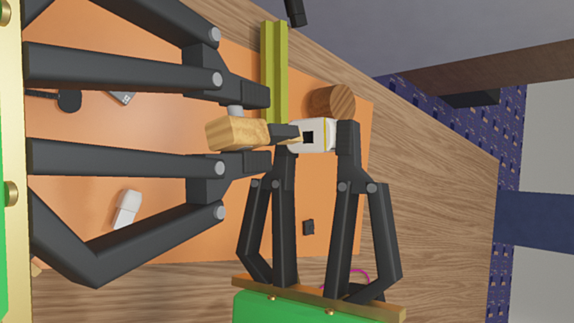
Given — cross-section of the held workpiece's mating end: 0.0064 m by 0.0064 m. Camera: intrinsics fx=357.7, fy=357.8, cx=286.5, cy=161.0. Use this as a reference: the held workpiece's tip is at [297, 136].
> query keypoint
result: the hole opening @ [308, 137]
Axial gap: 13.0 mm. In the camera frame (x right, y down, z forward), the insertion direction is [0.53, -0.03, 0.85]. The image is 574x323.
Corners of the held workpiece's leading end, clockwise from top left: [292, 133], [300, 130], [303, 140], [294, 142]
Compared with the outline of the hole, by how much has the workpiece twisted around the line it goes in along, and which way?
Anticlockwise, 14°.
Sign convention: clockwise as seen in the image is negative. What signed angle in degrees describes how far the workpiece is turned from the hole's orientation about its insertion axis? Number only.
14
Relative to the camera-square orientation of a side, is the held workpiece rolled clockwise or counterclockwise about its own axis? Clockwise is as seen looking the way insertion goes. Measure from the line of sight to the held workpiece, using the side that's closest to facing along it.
Counterclockwise
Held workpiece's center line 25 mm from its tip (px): [268, 135]
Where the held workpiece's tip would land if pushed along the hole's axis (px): [309, 137]
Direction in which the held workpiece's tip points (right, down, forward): [0.54, -0.04, 0.84]
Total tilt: 1°
